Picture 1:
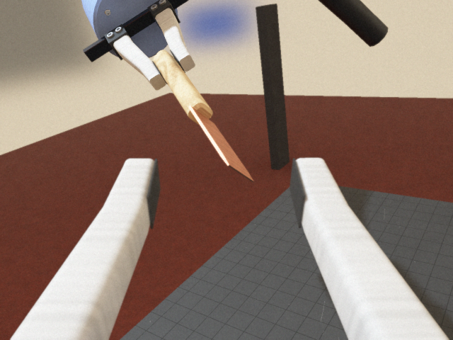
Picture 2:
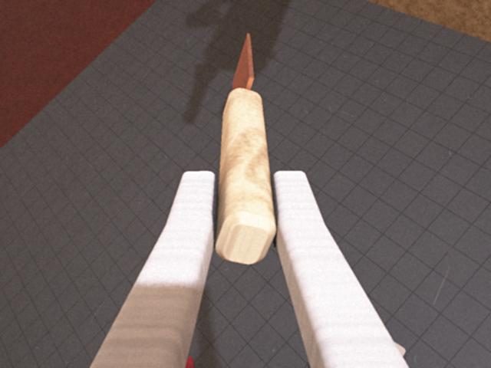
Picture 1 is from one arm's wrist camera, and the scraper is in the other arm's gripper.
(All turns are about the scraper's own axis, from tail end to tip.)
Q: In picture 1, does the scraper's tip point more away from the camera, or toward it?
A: Toward
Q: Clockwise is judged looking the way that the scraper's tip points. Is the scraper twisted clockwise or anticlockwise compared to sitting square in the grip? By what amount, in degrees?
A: 17 degrees clockwise
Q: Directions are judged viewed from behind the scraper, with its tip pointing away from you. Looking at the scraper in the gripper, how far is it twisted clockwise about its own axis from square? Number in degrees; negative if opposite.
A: 17
